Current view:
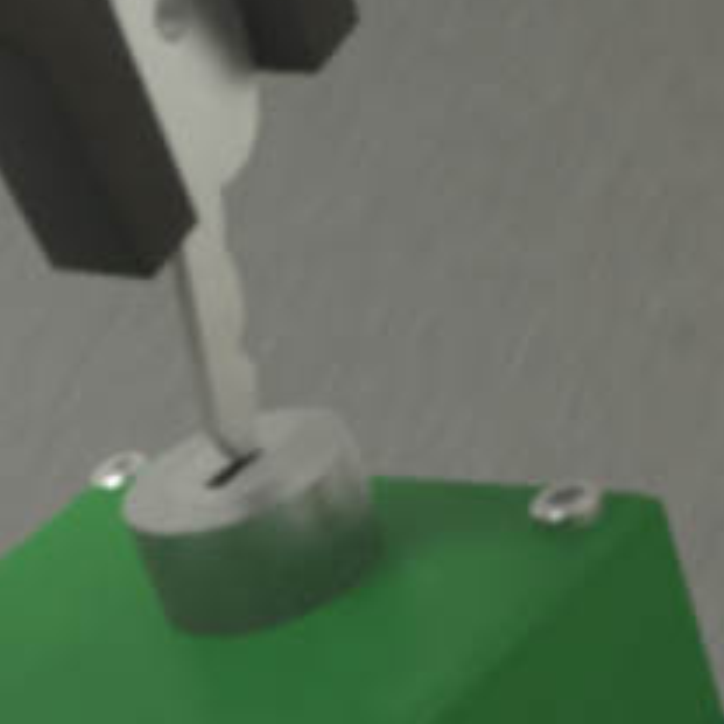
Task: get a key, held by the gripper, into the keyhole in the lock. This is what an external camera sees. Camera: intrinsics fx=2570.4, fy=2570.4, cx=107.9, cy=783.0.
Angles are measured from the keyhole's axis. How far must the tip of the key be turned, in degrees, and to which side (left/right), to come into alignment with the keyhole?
9.6 degrees, right
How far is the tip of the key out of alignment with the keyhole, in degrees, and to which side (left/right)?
9.6 degrees, left
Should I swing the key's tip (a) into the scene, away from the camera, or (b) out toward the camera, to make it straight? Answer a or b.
a
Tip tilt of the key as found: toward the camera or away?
As found, the tip is tilted 8.6° toward the camera.
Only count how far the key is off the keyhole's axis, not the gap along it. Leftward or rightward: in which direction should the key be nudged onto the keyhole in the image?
Leftward
